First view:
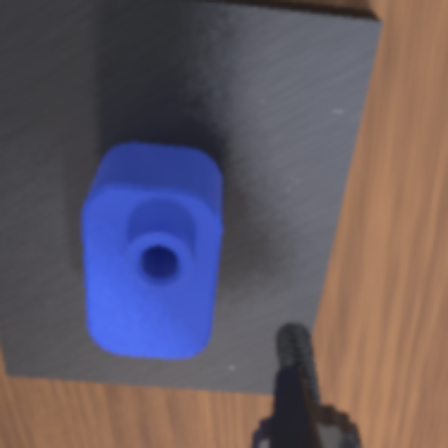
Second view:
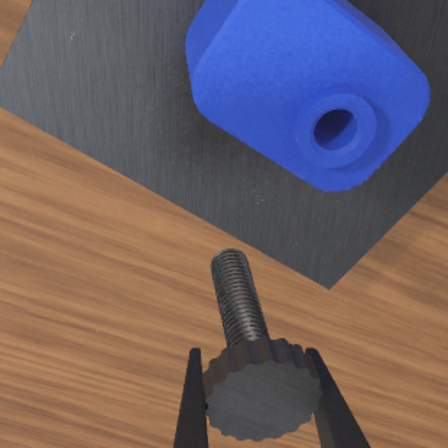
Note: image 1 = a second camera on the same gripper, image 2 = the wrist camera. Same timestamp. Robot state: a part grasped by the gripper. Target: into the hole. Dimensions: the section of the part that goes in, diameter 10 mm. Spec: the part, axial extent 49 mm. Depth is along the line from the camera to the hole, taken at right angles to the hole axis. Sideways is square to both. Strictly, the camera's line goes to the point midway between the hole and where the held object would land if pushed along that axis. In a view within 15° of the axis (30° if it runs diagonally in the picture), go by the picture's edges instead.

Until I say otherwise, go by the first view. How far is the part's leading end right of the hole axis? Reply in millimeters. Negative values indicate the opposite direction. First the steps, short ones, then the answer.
Tip at (292, 336), hole at (159, 264)
Gap along the axis ≈ 17.7 mm
Pushed straight in, it lands at (287, 300)
Its miss has a component of 128.8 px right
Scale that way ≈ 3.5 px/mm
Offset = 128.8 / 3.5 = 36.8 mm
=> 36.8
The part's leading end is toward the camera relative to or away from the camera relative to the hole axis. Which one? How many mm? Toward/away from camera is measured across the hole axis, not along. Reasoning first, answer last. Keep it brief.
The first view: tip at (292, 336), hole at (159, 264)
The second view: tip at (228, 263), hole at (336, 132)
Let g be the gap along the axis, d the offset away from the first view's camera, and s the offset to the right in the first view
s ≈ 36.8 mm
In the first view it looks 12.4 mm out along the axis: 0.5 g + 0.85 d - 0.18 s = 12.4
In the second view it looks 14.7 mm out along the axis: 0.48 g - 0.77 d + 0.41 s = 14.7
Solving: g = 18.1 mm, d = 11.8 mm
=> 11.8 mm away
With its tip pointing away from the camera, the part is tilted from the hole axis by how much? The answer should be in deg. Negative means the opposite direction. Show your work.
Tip at (292, 336)
10 mm back along its center line: (295, 358)
If it were straight, that would be at (296, 359)
The difference has a component of 1.1 px toward the camera
At about 3.06 px/mm, that's 1.1 / 3.06 = 0.4 mm
Its rear end leans asin(0.4 / 10) = 2° that way, so its tip points away from the camera
=> 2
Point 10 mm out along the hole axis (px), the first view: (156, 283)
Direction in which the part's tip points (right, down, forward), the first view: [0.01, -0.61, 0.79]
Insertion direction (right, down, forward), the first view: [-0.01, -0.64, 0.77]
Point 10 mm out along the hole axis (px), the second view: (346, 150)
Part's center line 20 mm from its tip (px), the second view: (241, 313)
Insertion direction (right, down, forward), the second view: [-0.04, -0.65, 0.76]
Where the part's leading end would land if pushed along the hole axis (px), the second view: (222, 226)
